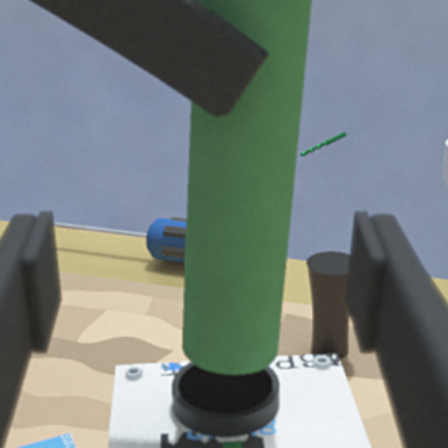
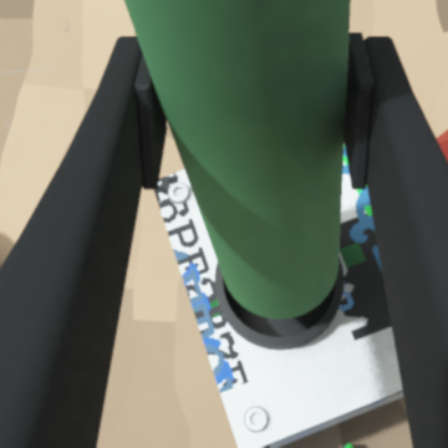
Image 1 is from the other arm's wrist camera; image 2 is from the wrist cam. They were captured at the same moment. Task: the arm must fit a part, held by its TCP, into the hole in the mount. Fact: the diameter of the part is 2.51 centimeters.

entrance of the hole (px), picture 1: [225, 383]
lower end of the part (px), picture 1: [229, 347]
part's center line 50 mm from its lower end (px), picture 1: [242, 163]
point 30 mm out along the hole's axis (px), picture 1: [222, 284]
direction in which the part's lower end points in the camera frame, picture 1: [-0.04, 0.91, 0.40]
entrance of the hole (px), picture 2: [279, 278]
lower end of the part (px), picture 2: [279, 259]
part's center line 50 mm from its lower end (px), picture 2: [265, 166]
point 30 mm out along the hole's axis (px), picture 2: [279, 245]
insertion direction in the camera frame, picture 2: [0.02, 0.43, 0.90]
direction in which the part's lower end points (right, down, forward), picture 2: [0.07, 0.50, 0.86]
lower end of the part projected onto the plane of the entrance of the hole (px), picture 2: [279, 271]
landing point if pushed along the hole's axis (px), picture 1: [230, 384]
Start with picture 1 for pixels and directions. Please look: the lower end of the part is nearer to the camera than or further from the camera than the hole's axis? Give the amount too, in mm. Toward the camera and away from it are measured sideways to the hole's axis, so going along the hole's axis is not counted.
nearer, 1 mm
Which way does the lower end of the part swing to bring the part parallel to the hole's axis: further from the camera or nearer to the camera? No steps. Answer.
further
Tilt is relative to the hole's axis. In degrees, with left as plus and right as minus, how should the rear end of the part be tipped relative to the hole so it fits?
+5°
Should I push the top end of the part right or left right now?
Left
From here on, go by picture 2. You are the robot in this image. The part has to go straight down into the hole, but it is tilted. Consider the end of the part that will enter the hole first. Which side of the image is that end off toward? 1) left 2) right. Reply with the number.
2
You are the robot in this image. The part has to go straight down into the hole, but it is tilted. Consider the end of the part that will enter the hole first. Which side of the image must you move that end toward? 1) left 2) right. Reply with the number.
1
